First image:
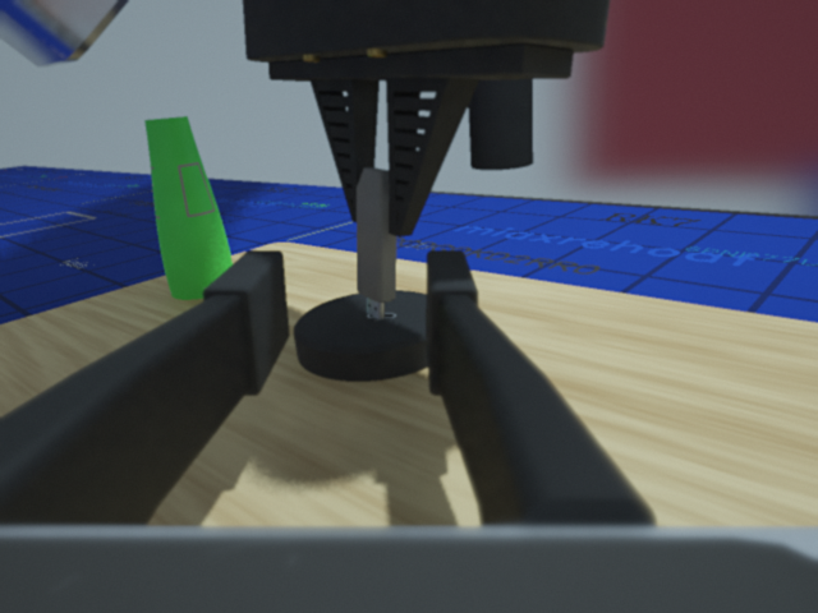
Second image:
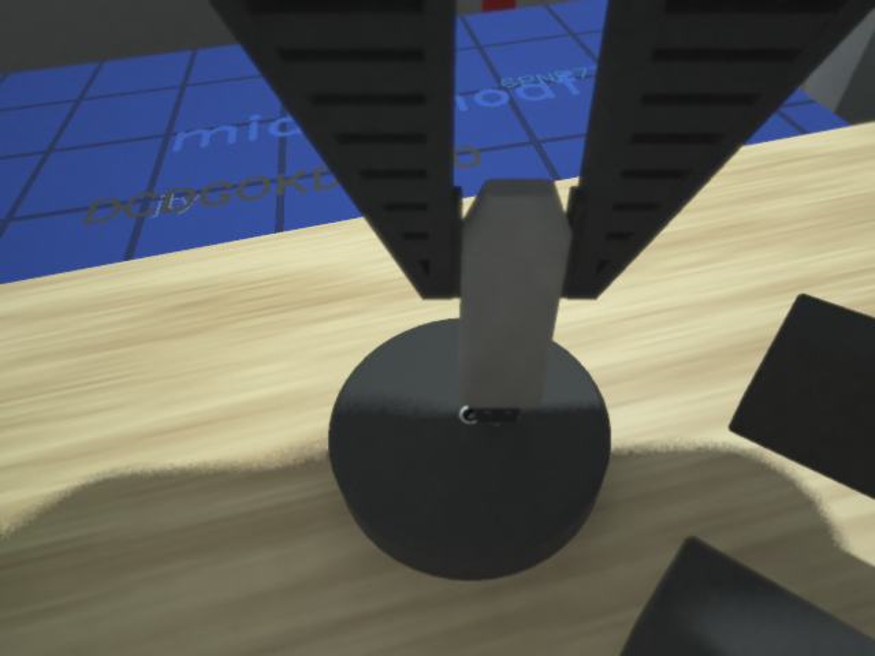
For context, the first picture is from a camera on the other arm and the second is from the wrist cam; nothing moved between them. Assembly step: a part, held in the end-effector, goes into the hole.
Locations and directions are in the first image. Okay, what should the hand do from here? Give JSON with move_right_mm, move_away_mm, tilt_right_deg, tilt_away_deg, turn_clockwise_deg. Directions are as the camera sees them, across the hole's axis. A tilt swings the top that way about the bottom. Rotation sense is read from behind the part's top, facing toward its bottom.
{"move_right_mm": 2.0, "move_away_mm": 4.1, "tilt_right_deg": -6, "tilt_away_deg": 0, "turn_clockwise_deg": -37}
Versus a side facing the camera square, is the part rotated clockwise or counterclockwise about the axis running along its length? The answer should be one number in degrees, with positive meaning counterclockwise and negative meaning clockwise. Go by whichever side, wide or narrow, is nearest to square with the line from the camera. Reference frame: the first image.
34
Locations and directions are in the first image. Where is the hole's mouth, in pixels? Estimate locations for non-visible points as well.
(381, 315)
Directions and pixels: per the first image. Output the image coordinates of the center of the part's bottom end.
(375, 315)
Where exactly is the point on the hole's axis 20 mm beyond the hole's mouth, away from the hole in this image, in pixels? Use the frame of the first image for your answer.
(375, 258)
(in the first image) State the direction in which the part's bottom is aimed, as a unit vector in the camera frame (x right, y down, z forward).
[-0.03, 0.94, 0.34]
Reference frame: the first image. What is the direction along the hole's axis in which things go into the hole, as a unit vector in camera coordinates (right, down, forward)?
[0.08, 0.93, 0.35]
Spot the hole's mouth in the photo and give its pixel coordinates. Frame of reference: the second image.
(481, 406)
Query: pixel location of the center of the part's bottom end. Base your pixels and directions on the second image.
(496, 418)
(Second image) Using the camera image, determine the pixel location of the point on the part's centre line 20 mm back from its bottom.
(504, 339)
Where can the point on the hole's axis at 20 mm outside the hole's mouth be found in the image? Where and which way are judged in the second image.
(481, 338)
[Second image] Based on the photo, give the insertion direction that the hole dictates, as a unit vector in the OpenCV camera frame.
[0.06, 0.67, 0.74]
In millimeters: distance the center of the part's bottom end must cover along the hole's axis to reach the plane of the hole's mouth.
1.8 mm
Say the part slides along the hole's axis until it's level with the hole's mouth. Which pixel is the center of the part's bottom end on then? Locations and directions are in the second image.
(496, 423)
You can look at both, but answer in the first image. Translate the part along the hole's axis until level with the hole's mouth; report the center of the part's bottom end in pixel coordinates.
(376, 321)
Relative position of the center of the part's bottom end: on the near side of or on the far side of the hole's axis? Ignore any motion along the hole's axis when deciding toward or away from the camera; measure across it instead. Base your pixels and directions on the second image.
Near side
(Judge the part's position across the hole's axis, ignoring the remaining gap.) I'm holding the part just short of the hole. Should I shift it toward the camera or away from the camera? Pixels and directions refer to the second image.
I should shift it away from the camera.
